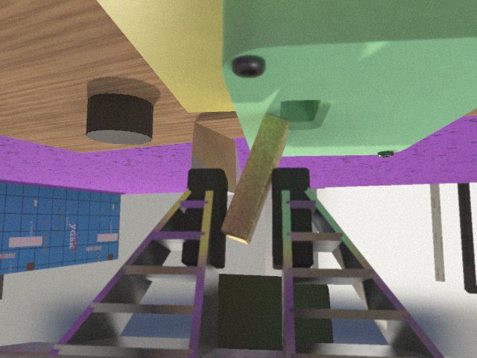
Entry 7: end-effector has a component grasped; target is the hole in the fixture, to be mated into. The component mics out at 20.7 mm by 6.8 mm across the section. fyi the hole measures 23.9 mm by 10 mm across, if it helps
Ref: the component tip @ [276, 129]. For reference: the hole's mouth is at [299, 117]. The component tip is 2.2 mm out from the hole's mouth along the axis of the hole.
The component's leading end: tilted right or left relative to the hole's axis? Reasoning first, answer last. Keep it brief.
Leading end at [276, 129]
30 mm back along its center line: [239, 230]
If it were straight, that would be at [277, 237]
The difference has a component of 37.1 px left
At about 3.69 px/mm, that's 37.1 / 3.69 = 10.1 mm
Its back end leans asin(10.1 / 30) = 20° that way, so its leading end points right
Answer: right

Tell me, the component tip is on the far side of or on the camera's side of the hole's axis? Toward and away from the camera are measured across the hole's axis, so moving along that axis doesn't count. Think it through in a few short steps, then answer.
Leading end at [276, 129], hole at [299, 117]
Gap along the axis ≈ 2.2 mm
Pushed straight in, it lands at [276, 122]
Its miss has a component of 4.3 px away from the camera
Scale that way ≈ 1.0 px/mm
Offset = 4.3 / 1.0 = 4.3 mm
Answer: far side

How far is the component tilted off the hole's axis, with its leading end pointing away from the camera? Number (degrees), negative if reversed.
7
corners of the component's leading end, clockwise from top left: [266, 112], [288, 119], [284, 144], [266, 138]
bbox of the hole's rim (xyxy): [280, 102, 323, 128]
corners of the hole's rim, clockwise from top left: [280, 103], [323, 102], [313, 128], [280, 128]
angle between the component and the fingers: 21°
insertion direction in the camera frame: [0.00, -0.99, 0.12]
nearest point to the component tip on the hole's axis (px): [299, 125]
